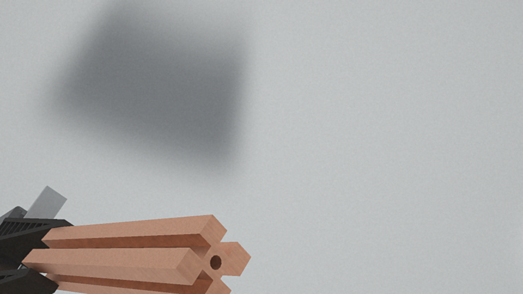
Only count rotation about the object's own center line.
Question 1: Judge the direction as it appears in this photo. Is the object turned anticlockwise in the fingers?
no
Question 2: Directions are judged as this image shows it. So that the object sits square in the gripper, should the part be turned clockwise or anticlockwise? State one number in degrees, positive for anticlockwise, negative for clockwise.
7
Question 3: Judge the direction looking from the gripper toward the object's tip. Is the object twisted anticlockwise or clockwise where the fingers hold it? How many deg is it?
anticlockwise, 7 deg
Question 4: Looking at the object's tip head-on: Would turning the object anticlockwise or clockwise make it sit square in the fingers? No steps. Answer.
anticlockwise
